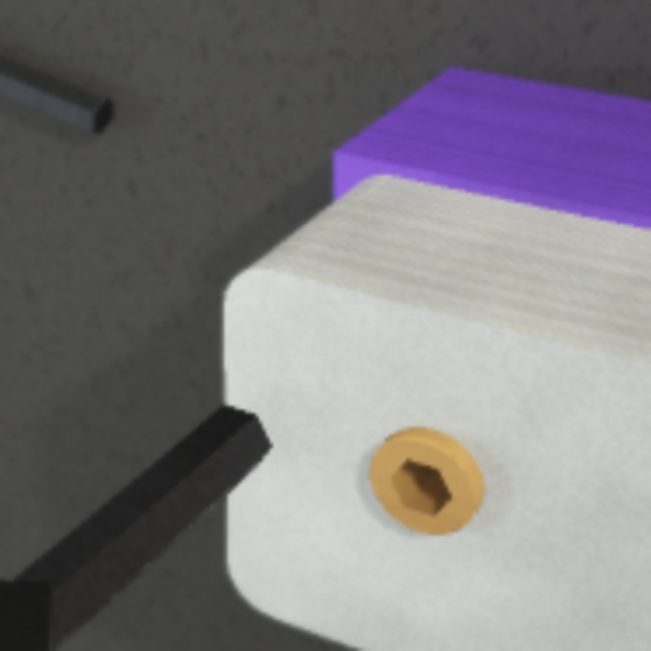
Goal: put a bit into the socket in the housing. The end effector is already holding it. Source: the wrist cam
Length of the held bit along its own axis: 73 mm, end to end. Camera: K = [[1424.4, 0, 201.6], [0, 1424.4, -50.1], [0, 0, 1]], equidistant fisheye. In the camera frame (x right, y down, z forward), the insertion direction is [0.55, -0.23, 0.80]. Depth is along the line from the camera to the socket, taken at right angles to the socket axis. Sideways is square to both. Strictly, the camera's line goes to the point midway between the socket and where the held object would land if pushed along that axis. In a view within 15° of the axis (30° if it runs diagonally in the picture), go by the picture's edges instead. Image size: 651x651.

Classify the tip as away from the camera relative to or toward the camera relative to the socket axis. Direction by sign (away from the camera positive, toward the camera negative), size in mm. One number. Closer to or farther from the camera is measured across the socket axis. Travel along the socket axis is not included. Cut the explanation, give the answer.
-10

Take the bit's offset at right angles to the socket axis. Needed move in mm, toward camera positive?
-10 mm

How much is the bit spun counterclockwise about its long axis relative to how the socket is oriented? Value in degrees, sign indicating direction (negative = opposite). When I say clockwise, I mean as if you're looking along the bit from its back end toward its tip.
0

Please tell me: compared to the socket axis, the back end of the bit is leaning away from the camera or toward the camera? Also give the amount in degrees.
0 degrees
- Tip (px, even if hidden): (243, 433)
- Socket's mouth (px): (421, 488)
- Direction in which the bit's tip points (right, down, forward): [0.55, -0.23, 0.80]

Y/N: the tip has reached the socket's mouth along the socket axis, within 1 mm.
No
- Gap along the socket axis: 24 mm
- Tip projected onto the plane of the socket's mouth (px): (344, 340)
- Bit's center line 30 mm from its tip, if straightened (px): (77, 578)
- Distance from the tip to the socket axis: 22 mm
